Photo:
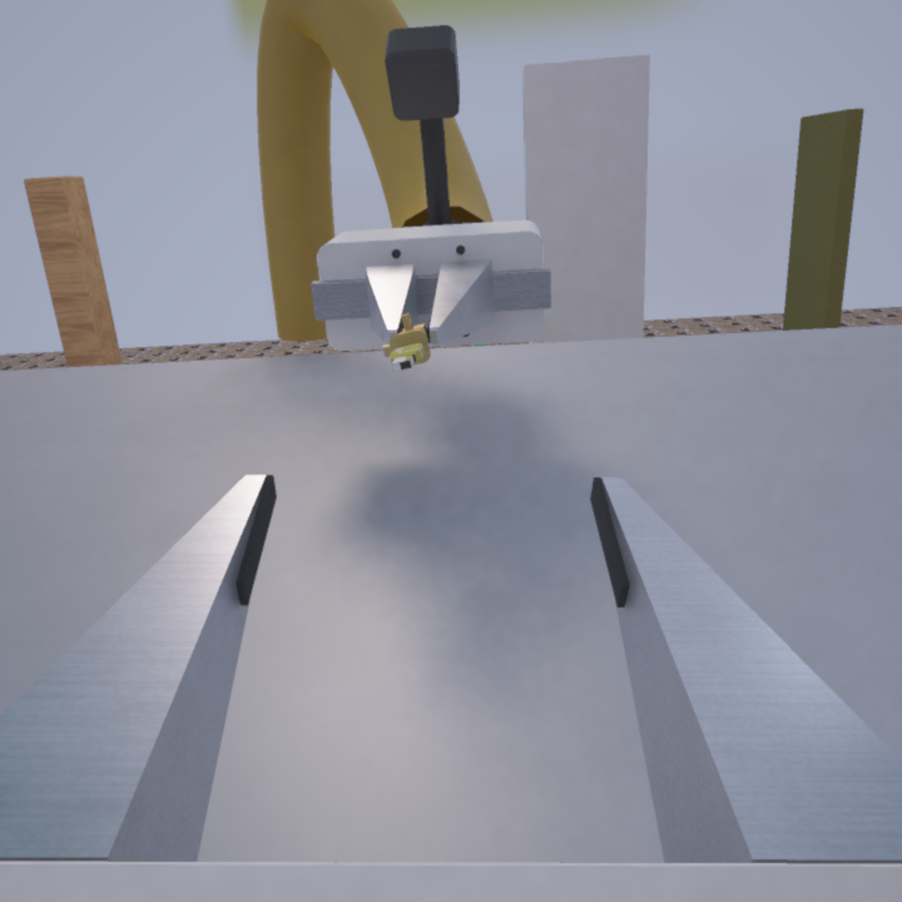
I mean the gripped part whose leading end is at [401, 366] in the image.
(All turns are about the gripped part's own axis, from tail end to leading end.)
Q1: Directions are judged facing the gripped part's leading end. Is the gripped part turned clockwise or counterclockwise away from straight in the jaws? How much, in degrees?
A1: 10.9 degrees counterclockwise

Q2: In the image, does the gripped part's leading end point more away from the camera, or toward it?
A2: Toward
